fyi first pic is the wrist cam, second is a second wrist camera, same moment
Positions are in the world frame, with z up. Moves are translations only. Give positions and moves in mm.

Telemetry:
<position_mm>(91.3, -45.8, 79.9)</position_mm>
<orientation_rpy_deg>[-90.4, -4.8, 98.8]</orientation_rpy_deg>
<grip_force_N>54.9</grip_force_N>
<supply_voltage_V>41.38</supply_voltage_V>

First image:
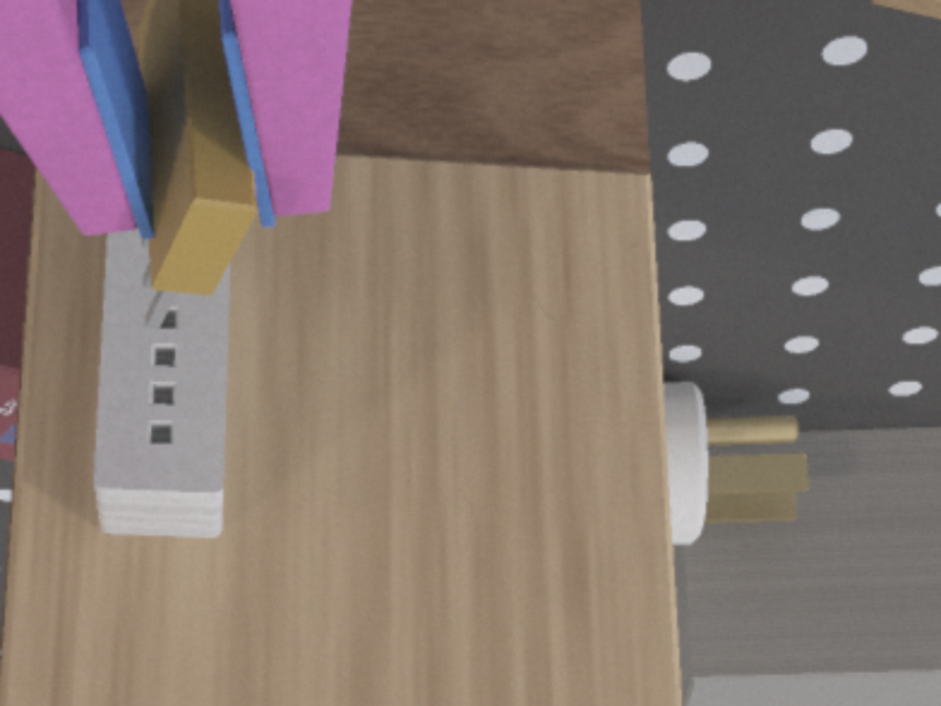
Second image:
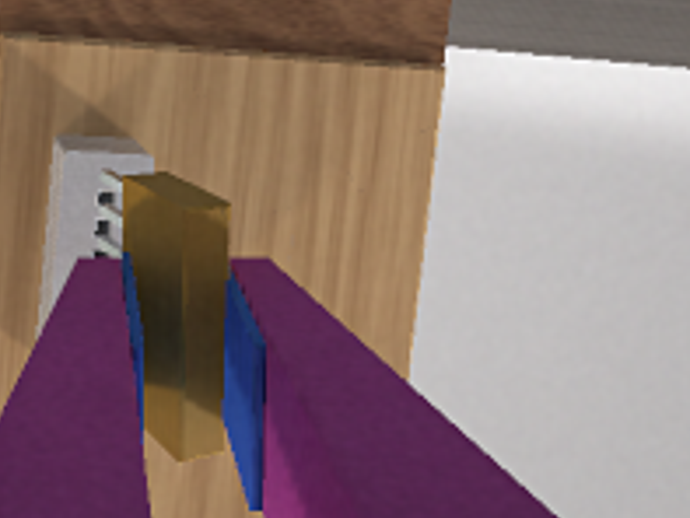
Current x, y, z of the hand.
(91.3, -45.8, 79.9)
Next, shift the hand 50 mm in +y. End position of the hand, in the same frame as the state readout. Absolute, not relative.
(91.3, 4.2, 79.9)
